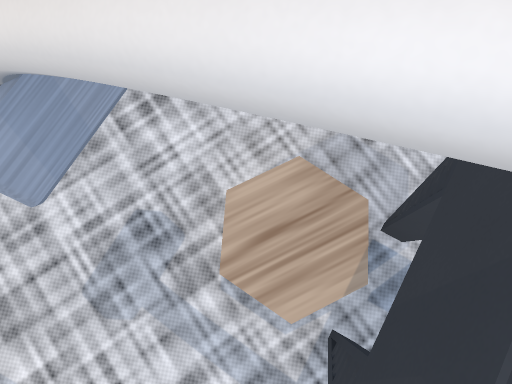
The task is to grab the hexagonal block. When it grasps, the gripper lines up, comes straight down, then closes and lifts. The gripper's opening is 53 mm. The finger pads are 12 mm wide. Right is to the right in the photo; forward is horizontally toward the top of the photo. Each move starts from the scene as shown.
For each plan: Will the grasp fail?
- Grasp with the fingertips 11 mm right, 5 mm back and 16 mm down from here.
Yes.
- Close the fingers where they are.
Yes.
